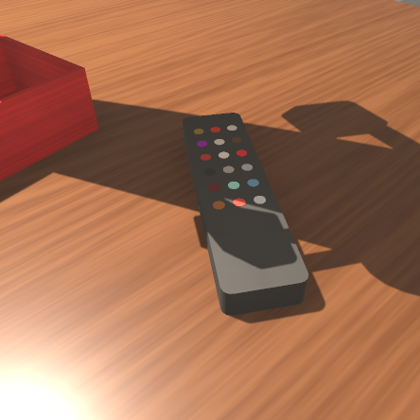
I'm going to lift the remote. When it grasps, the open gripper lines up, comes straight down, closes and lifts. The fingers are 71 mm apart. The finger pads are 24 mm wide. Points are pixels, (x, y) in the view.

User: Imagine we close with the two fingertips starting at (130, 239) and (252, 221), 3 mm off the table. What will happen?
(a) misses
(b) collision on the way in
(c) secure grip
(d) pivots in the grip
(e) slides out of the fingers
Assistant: b
